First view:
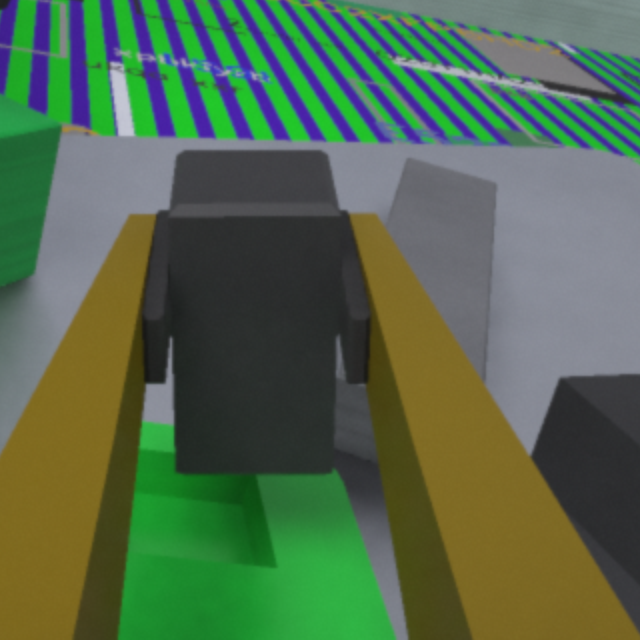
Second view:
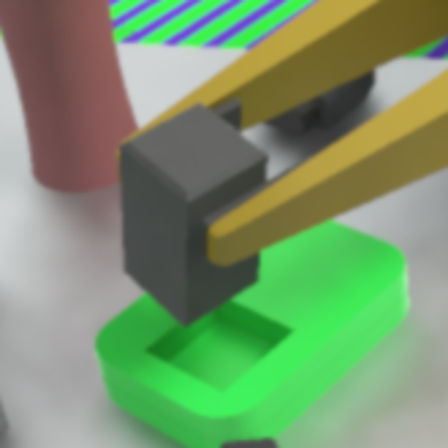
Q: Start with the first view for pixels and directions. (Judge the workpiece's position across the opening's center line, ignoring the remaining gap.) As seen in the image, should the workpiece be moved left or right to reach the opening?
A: Left
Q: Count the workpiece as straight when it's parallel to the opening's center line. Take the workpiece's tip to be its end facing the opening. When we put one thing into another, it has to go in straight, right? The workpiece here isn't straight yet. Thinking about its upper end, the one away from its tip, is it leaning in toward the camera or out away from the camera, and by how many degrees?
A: In toward the camera, 3 degrees.
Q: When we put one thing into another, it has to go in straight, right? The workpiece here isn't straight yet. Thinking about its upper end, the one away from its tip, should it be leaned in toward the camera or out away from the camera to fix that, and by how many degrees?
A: Out away from the camera, 3 degrees.
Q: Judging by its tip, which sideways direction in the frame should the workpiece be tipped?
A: Left
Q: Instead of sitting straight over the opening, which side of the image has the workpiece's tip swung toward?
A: Right
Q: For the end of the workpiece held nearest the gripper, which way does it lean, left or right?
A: left
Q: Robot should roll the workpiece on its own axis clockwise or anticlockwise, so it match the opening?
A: anticlockwise
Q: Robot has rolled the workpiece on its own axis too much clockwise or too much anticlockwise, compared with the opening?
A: clockwise
